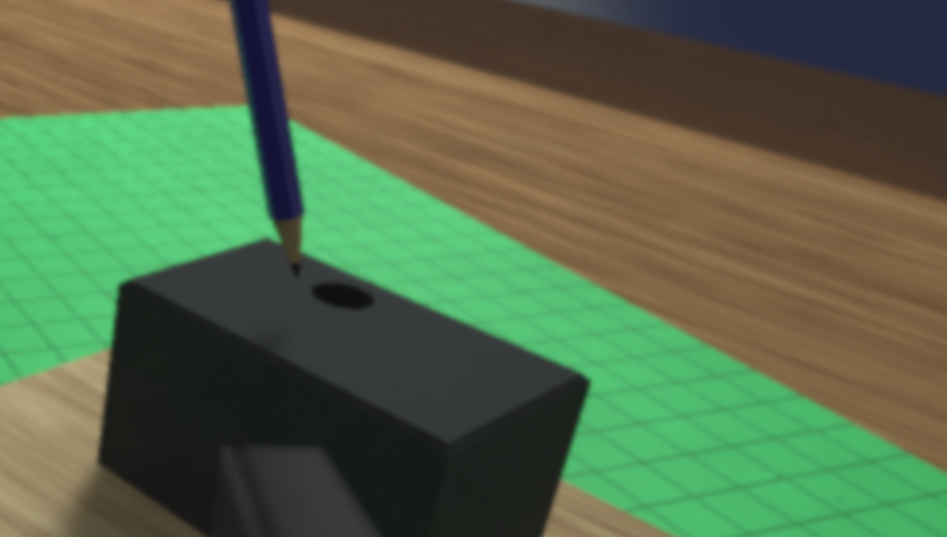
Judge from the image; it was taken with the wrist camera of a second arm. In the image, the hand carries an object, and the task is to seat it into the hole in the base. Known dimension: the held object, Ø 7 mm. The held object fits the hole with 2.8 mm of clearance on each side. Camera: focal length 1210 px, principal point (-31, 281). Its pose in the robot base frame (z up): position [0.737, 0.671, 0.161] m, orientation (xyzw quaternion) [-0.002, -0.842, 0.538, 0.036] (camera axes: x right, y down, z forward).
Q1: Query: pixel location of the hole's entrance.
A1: (342, 295)
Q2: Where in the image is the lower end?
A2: (297, 276)
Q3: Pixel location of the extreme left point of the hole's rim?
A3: (310, 289)
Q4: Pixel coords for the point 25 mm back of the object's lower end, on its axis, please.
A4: (275, 153)
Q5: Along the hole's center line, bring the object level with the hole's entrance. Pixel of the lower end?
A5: (291, 310)
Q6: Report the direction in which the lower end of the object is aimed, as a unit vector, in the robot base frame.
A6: [-0.29, 0.17, -0.94]
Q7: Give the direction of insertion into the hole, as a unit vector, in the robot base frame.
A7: [0.00, 0.00, -1.00]
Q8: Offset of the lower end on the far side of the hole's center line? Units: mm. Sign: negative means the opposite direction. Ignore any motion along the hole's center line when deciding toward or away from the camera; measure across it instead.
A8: -12
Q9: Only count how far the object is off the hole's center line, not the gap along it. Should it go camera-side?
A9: No.
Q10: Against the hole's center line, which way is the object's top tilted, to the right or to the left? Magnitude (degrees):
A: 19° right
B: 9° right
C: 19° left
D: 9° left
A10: C
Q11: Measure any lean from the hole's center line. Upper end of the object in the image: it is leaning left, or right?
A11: left
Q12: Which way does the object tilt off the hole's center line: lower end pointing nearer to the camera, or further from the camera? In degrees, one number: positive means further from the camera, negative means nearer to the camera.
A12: -3
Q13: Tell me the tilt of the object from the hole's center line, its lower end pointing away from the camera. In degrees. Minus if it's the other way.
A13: -3
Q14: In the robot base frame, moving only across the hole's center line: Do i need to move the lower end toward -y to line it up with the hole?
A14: yes
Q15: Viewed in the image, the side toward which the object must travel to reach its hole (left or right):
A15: Right
